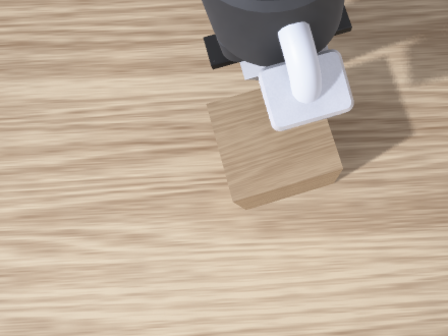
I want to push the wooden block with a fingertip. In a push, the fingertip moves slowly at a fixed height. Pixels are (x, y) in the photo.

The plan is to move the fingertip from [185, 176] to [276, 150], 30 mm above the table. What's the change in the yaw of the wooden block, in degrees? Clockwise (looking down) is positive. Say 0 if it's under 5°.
0

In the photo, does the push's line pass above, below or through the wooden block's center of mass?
Through it
